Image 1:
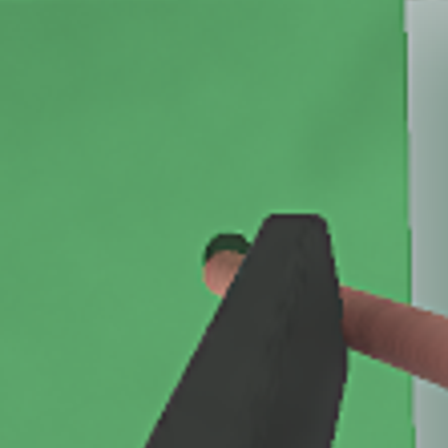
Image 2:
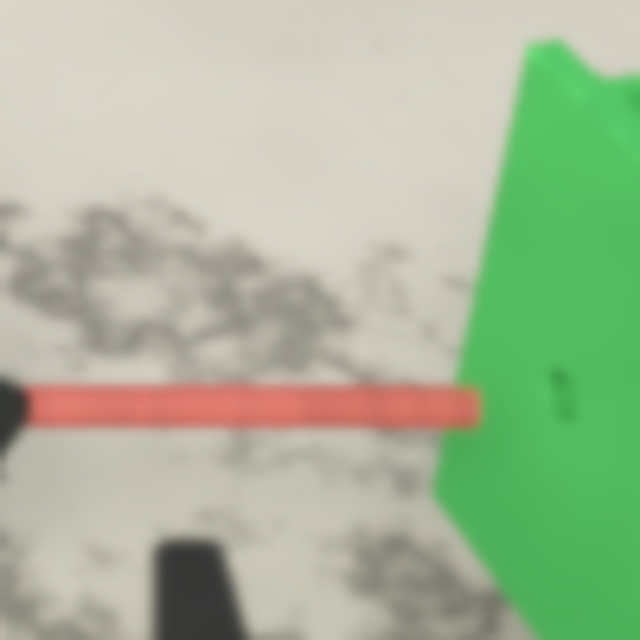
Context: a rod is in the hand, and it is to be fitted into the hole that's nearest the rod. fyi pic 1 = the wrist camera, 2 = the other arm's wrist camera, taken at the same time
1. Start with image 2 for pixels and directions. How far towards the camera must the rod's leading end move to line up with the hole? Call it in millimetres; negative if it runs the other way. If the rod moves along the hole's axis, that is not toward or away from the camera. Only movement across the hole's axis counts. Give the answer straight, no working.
-0.4
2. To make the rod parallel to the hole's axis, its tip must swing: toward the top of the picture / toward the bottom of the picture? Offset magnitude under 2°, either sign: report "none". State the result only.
up
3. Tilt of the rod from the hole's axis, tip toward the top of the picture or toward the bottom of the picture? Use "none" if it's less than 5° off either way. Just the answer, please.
down
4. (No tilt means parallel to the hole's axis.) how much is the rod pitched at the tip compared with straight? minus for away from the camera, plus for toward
+11°
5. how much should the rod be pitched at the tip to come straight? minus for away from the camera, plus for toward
-11°
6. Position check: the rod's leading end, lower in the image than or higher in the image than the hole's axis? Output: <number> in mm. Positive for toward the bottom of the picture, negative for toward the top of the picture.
-0.5
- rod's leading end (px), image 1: (225, 273)
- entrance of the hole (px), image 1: (229, 257)
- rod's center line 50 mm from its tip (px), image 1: (396, 334)
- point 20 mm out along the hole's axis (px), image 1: (221, 276)
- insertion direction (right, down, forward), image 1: [-0.18, 0.07, 0.98]
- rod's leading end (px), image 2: (473, 408)
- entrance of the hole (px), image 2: (561, 397)
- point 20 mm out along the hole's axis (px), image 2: (365, 432)
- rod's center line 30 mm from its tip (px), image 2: (144, 406)
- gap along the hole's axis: 9.3 mm
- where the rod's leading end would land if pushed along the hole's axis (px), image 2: (562, 391)
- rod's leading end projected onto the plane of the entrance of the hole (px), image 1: (229, 264)
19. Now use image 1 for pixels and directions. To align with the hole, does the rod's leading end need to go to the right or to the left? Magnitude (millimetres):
0.0 mm
